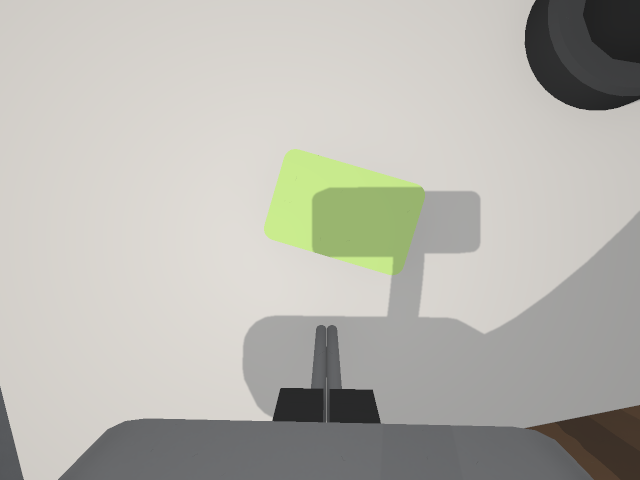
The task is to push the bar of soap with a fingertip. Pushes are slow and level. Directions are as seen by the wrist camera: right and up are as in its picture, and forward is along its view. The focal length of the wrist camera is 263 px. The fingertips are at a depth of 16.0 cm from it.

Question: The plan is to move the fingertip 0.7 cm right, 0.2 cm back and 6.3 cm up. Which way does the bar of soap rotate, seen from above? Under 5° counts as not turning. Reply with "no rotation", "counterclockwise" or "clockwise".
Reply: no rotation

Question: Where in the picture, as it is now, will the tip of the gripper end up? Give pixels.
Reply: (337, 232)

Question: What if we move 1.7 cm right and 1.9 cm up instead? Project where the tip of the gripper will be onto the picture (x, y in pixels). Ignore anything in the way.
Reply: (353, 304)

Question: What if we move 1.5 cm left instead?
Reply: (301, 336)
